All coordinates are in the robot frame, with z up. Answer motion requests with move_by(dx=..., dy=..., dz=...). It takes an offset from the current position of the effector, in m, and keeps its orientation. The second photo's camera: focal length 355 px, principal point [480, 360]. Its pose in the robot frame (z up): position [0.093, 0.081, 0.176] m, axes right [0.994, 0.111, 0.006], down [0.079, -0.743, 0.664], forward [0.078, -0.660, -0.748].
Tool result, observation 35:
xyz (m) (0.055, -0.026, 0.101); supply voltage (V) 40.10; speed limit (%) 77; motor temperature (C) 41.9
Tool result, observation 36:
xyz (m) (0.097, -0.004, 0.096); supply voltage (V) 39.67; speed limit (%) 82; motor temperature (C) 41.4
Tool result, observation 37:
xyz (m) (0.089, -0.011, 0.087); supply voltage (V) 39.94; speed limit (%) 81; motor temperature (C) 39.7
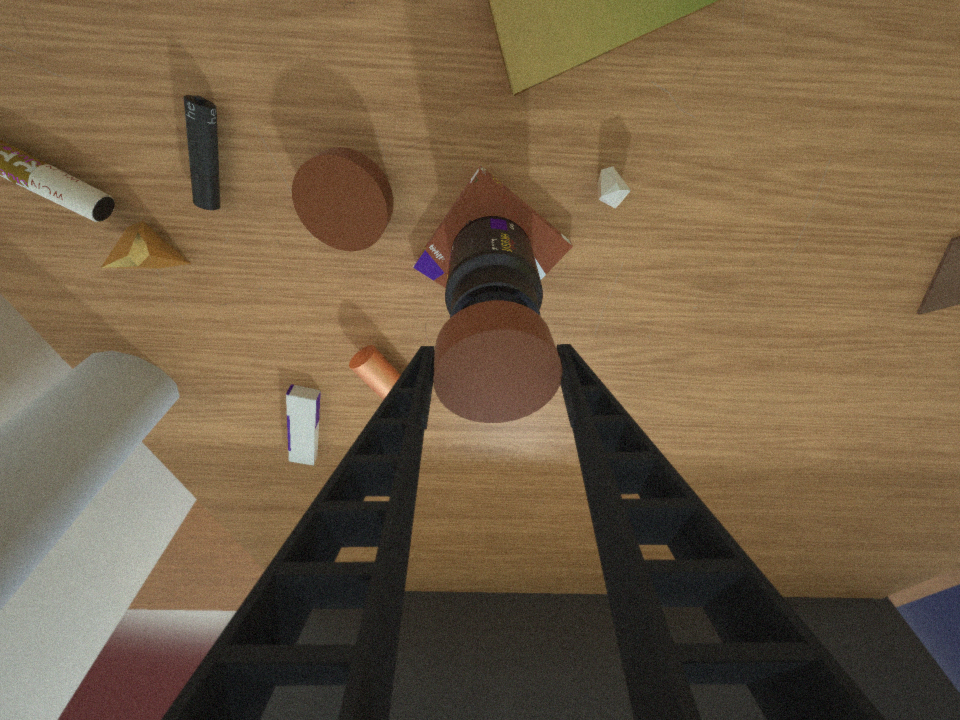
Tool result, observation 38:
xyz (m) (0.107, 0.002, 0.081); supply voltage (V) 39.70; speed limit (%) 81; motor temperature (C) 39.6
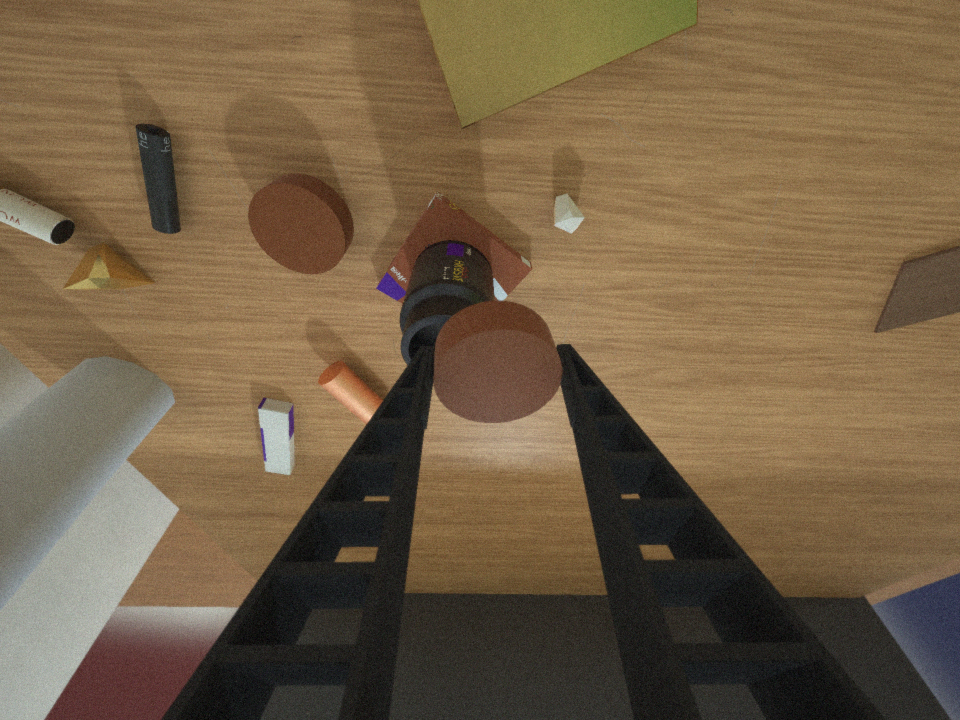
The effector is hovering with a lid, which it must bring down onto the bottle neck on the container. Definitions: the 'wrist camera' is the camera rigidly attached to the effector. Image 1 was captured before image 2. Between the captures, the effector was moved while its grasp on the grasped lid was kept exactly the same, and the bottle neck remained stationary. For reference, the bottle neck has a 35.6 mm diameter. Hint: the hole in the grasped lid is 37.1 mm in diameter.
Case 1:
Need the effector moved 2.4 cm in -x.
move_by(dx=-0.024, dy=0.000, dz=0.000)

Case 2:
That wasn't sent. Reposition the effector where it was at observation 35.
move_by(dx=-0.052, dy=-0.028, dz=0.020)
